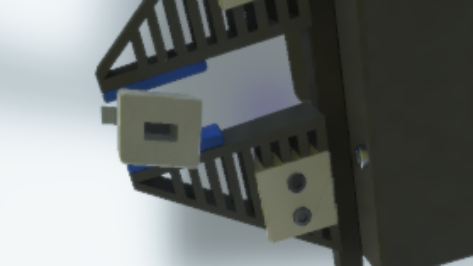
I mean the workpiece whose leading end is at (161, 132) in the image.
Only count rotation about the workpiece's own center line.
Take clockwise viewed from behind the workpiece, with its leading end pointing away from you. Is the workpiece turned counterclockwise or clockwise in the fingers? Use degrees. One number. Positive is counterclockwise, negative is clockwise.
20.8
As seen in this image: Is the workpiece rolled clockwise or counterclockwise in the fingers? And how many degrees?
Clockwise, 20.8°
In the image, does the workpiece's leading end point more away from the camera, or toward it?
Toward
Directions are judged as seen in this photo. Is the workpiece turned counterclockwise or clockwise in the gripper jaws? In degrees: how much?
Clockwise, 20.8°
